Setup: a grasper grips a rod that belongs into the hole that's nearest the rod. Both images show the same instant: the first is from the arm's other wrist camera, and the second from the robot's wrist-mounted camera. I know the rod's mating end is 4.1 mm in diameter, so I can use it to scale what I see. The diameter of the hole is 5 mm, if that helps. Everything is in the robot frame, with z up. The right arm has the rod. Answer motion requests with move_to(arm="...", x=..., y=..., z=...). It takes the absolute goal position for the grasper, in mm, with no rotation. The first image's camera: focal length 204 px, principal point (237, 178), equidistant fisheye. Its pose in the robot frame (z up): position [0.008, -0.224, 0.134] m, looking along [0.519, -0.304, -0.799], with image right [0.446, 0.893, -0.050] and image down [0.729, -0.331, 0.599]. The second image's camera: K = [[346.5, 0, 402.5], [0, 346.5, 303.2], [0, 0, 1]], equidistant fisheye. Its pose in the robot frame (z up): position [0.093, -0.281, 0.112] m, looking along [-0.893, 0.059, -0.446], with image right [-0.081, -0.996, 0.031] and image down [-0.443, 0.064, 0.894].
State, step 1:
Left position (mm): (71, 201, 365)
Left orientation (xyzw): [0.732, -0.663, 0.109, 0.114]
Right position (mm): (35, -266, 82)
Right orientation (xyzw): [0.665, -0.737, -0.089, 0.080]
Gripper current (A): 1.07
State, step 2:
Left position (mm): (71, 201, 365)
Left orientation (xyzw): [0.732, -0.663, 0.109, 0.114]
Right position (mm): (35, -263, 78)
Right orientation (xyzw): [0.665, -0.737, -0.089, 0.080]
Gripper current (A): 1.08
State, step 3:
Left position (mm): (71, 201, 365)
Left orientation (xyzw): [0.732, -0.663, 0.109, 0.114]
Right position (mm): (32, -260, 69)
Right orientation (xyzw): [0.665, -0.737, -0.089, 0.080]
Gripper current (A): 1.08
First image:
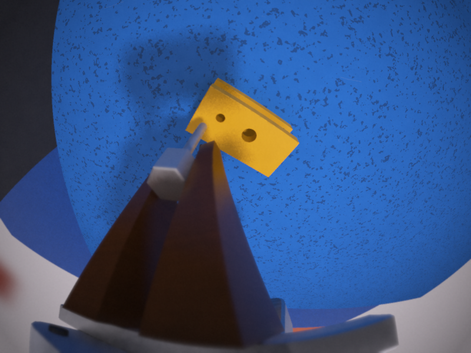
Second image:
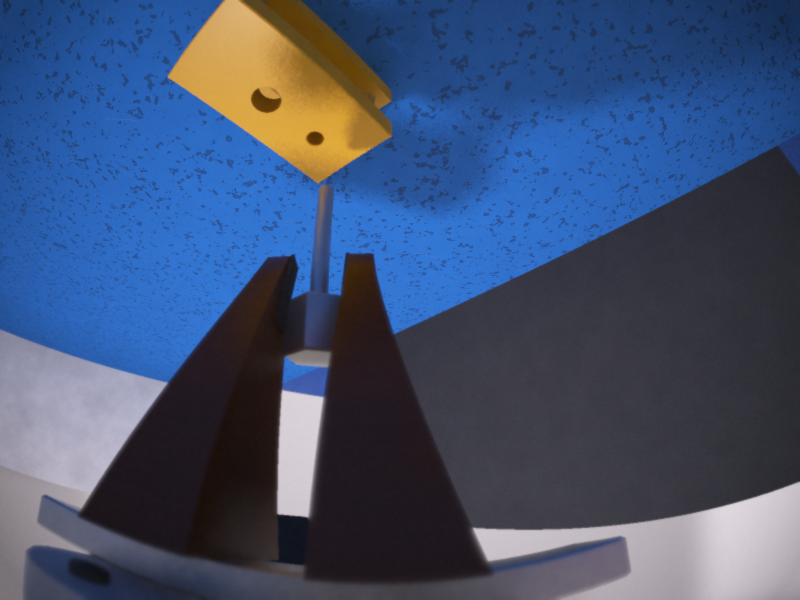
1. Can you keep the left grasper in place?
move_to(arm="left", x=71, y=201, z=365)
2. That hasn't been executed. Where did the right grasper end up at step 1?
(35, -266, 82)
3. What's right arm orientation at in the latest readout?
[0.665, -0.737, -0.089, 0.080]
